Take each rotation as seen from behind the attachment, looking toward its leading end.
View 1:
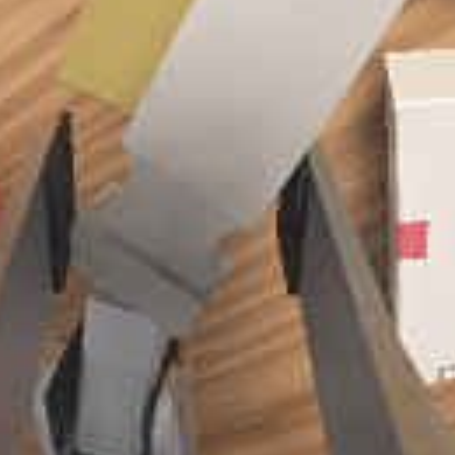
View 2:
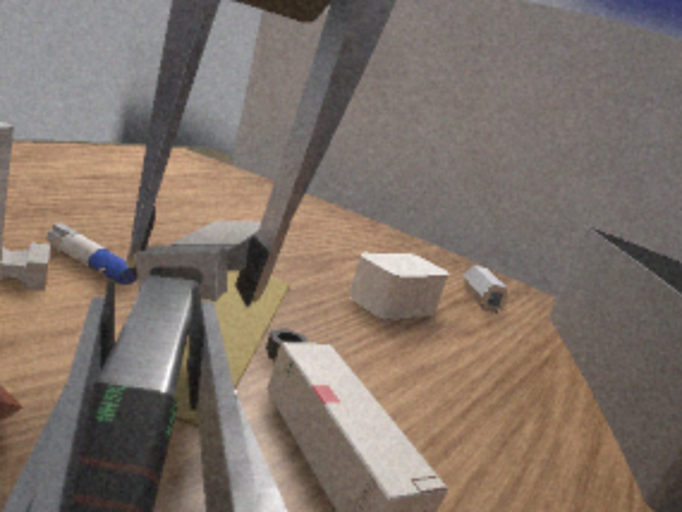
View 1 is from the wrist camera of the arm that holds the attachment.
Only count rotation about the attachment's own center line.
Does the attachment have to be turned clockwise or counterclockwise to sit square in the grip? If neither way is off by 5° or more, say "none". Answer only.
counterclockwise
